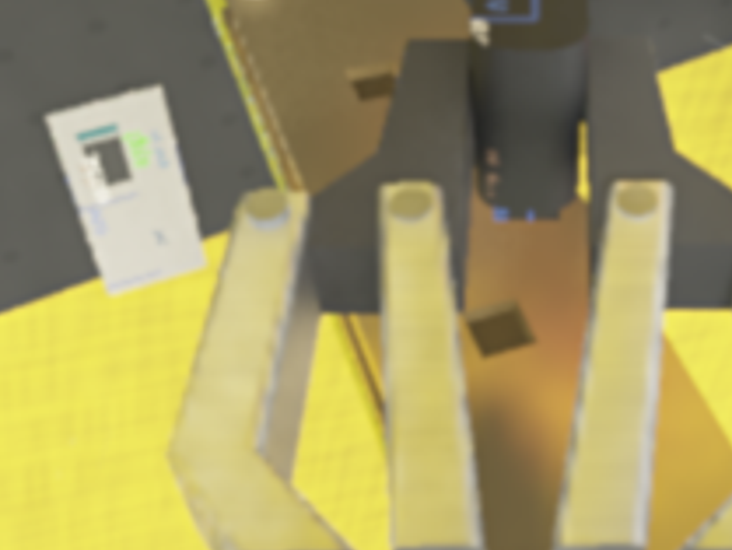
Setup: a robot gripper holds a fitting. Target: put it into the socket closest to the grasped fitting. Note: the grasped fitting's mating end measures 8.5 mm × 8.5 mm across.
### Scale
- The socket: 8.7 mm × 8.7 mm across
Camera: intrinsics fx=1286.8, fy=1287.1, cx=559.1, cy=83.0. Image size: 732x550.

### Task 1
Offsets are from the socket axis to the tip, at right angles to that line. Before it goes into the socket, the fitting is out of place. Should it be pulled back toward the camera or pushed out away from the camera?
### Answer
Pulled back
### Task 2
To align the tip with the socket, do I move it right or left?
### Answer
Left
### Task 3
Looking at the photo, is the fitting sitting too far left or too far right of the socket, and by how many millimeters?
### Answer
Too far right, 1.6 mm
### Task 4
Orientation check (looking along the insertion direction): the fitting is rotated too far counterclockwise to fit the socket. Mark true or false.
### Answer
False
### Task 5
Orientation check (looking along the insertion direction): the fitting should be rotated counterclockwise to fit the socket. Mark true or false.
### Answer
True
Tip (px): (527, 197)
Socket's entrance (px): (499, 327)
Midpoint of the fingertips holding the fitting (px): (529, 71)
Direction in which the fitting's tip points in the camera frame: [-0.03, 0.74, 0.67]
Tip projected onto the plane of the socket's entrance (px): (511, 319)
